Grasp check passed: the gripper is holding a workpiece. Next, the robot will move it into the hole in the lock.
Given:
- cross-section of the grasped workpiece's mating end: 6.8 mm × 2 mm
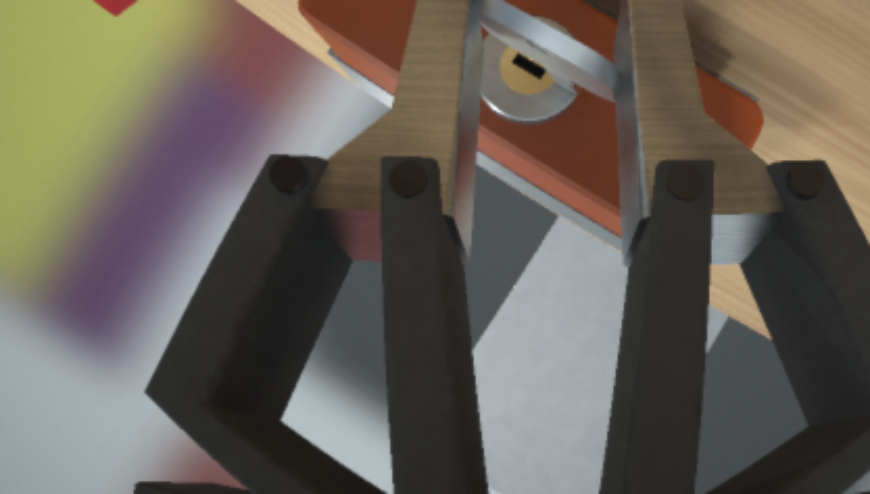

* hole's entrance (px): (529, 66)
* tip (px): (571, 86)
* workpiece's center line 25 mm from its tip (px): (559, 66)
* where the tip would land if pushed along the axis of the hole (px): (571, 89)
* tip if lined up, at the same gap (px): (528, 63)
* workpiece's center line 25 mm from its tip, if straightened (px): (575, 49)
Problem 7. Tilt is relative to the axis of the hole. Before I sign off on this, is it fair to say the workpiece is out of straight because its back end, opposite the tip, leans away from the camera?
No
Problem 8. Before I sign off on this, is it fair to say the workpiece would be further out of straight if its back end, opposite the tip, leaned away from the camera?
No
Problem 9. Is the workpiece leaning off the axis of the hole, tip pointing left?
no
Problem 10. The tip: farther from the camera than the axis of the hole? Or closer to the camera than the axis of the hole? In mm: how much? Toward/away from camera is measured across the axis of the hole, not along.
5 mm closer
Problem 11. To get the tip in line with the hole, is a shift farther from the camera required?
yes
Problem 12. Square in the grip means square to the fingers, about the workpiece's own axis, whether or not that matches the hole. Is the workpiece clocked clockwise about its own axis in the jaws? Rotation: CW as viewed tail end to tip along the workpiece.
yes
